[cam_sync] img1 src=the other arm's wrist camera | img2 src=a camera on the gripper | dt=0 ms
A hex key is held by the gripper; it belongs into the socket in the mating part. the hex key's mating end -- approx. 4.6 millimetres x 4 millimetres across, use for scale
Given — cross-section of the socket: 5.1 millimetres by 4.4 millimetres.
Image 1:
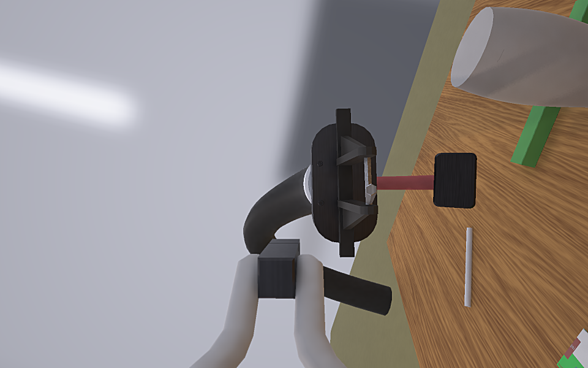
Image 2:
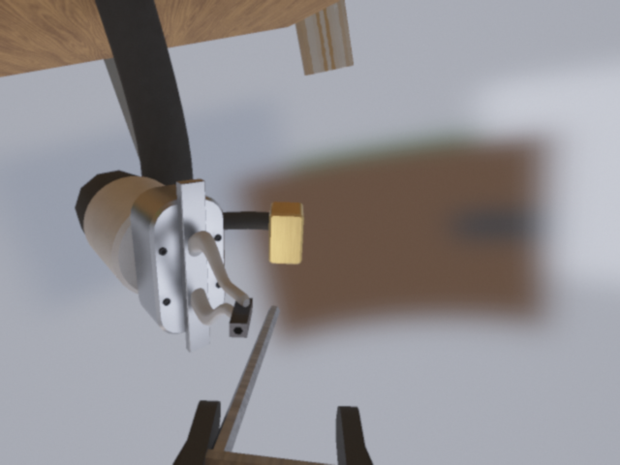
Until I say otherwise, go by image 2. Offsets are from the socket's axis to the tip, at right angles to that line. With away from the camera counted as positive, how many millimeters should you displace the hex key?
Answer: 31.6 mm

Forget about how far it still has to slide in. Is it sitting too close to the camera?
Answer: Yes

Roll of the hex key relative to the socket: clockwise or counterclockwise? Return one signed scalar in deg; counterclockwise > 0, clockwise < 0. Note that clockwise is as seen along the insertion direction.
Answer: -1

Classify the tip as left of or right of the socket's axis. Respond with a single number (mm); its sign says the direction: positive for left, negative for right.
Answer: -14.0

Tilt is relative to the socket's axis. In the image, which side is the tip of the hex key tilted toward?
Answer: Right

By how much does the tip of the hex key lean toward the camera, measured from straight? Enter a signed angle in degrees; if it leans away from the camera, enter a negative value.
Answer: -8°

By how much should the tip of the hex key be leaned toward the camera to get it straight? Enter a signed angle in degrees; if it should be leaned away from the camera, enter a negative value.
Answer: 8°
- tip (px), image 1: (371, 189)
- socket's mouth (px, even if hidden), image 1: (286, 253)
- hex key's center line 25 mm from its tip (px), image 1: (370, 194)
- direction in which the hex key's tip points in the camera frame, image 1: [-0.24, -0.12, -0.96]
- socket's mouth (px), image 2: (238, 330)
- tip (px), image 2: (274, 310)
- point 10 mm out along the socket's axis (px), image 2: (234, 343)
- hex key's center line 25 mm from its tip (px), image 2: (262, 340)
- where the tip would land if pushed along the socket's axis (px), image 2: (277, 279)
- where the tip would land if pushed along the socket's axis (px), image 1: (387, 190)
